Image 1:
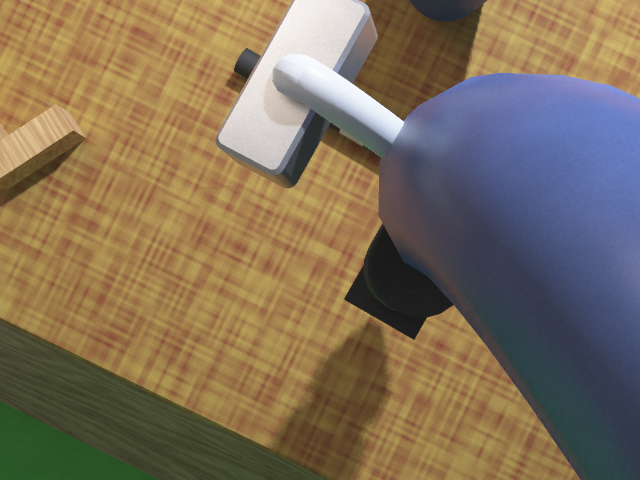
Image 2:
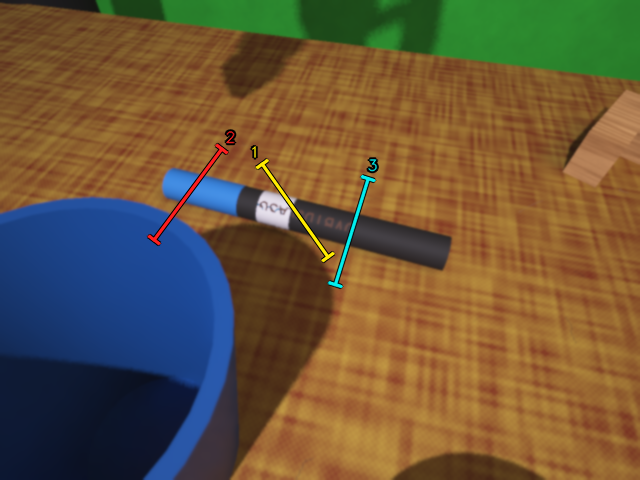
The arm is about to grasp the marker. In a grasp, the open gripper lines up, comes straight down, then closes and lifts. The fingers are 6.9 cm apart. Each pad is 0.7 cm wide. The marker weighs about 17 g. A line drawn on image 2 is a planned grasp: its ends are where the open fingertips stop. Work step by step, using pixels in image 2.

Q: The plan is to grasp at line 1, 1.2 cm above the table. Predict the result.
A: Open fingertips: (262, 164) and (328, 257)
Way in: clear.
The fingers overlap it by 0.4 cm from their tips.
They meet a corner or a slope.
That's too steep for friction to hold.
Answer: It slips out of the fingers as they lift.
